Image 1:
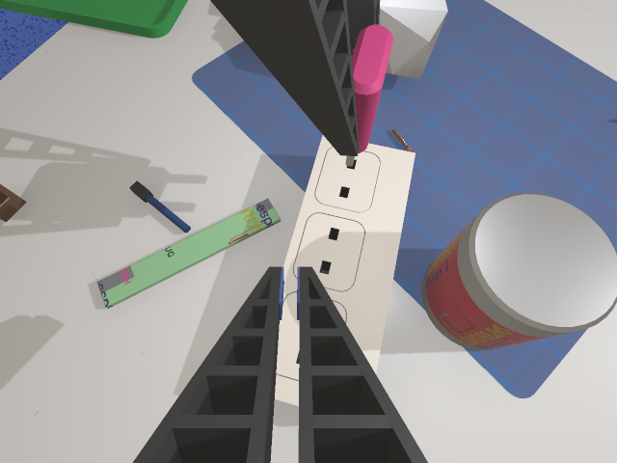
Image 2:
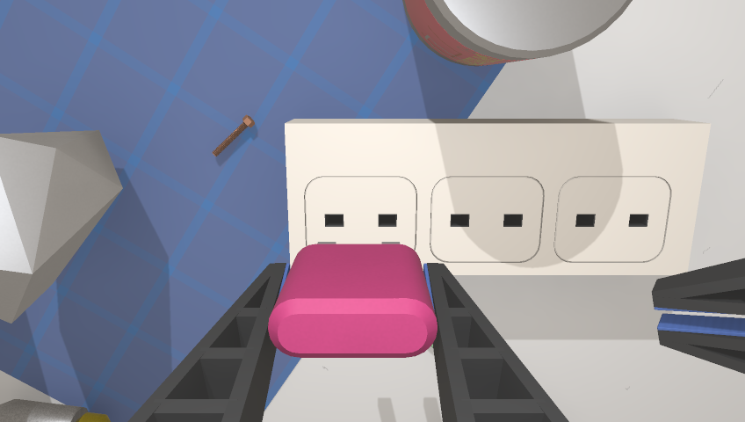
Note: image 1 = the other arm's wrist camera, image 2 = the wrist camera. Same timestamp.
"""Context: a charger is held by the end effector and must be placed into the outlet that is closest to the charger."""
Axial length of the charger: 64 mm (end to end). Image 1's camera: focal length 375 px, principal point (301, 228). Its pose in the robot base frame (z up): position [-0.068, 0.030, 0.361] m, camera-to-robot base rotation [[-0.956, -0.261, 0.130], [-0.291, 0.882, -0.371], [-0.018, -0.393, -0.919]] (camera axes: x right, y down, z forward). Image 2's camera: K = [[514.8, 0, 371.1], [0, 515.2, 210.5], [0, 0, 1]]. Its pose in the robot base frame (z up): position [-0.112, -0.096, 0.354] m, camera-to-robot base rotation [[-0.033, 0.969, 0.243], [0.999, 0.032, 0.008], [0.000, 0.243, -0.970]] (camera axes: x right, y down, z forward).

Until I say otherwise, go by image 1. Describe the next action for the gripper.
It's lined up and straight, so guide it straight in.
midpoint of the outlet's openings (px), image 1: (348, 177)
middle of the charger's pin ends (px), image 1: (354, 145)
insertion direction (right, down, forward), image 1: [0.02, 0.39, 0.92]
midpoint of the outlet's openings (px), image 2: (360, 220)
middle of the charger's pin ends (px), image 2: (358, 246)
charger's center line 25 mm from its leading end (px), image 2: (356, 272)
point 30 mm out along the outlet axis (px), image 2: (359, 242)
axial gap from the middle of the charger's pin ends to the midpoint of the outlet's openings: 35.2 mm
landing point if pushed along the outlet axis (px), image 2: (360, 220)
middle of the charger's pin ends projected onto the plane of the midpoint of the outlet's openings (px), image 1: (348, 177)
